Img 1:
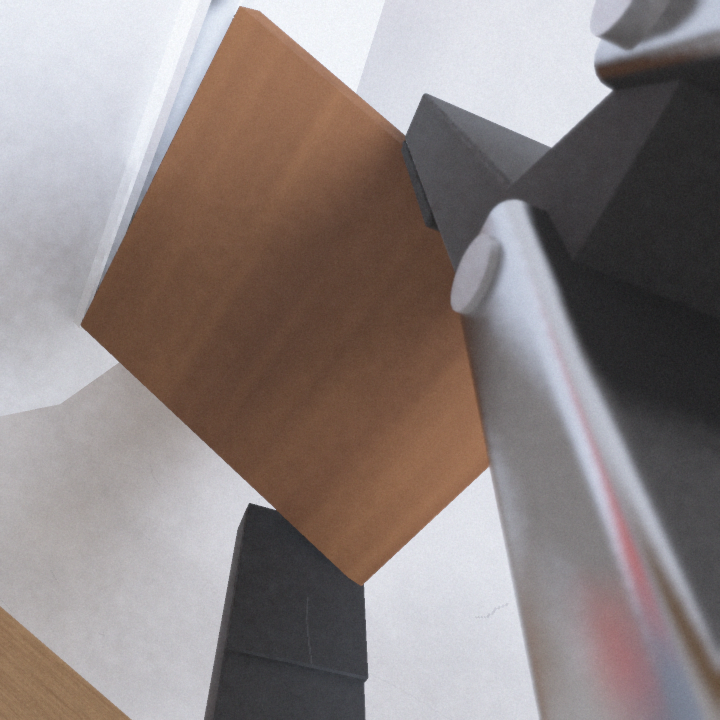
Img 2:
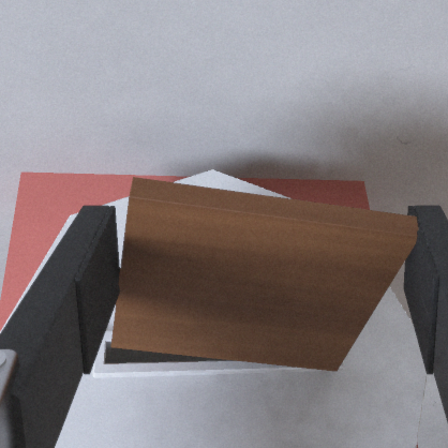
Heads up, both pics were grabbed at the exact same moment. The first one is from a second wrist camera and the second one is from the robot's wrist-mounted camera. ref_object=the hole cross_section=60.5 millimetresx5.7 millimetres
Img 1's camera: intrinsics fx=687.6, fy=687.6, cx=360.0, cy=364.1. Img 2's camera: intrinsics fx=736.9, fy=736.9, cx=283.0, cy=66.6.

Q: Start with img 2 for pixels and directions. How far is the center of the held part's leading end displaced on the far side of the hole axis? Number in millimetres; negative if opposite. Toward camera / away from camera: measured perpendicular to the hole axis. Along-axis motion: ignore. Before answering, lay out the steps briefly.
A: Img 2: leading end at (226, 350), hole at (222, 349)
Img 1: leading end at (158, 185), hole at (160, 176)
Let g be the gap along the axis, d the offset away from img 2's camera, and s the offset to the right in img 2
s ≈ 1.2 mm
In img 2 it looks 0.0 mm out along the axis: 0.39 g + 0.92 d - 0.01 s = 0.0
In img 1 it looks 0.7 mm out along the axis: 0.87 g + 0.49 d + 0.13 s = 0.7
Solving: g = 0.8 mm, d = -0.3 mm
So: -0.3
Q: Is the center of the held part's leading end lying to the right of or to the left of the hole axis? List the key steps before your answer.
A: Leading end at (226, 350), hole at (222, 349)
Gap along the axis ≈ 0.8 mm
Pushed straight in, it lands at (226, 351)
Its miss has a component of 4.4 px right
Scale that way ≈ 3.77 px/mm
Offset = 4.4 / 3.77 = 1.2 mm
So: Right
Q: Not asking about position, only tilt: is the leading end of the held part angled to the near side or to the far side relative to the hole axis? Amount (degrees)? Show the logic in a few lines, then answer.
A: Leading end at (226, 350)
50 mm back along its center line: (263, 249)
If it were straight, that would be at (259, 260)
The difference has a component of 12.4 px to the far side
At about 4.12 px/mm, that's 12.4 / 4.12 = 3.0 mm
Its tail end leans asin(3.0 / 50) = 3° that way, so its leading end points to the near side
So: Near side, 3°
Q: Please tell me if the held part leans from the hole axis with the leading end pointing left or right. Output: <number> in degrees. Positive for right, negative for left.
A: 0
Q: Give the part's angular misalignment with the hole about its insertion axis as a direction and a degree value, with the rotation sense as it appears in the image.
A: clockwise 7 deg
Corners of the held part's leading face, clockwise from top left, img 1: (238, 4), (258, 9), (100, 317), (79, 324)
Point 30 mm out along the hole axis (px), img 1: (297, 303)
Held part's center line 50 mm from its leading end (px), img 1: (396, 400)
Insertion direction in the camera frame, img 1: [-0.73, -0.67, 0.14]
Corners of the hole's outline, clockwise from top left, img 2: (106, 340), (330, 336), (333, 357), (104, 363)
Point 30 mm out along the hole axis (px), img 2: (239, 299)
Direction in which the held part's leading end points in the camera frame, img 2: [-0.21, 0.70, 0.68]
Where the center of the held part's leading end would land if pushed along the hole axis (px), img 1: (155, 182)
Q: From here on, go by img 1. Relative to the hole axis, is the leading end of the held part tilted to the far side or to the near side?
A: Near side
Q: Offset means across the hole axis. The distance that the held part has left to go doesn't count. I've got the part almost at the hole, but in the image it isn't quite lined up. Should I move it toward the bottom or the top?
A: top
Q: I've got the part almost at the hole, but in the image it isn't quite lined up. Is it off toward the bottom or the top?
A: bottom
